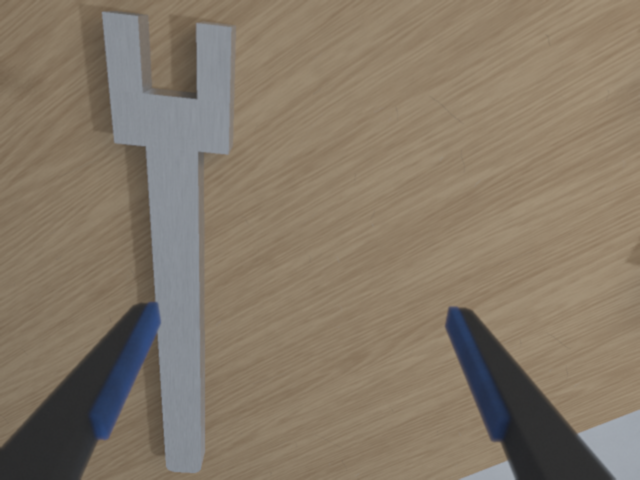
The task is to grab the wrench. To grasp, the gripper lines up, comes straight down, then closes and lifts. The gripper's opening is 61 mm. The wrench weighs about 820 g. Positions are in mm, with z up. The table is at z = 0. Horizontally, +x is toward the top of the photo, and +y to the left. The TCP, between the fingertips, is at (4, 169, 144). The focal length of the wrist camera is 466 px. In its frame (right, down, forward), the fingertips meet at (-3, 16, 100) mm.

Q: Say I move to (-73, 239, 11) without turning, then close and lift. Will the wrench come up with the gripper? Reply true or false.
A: true
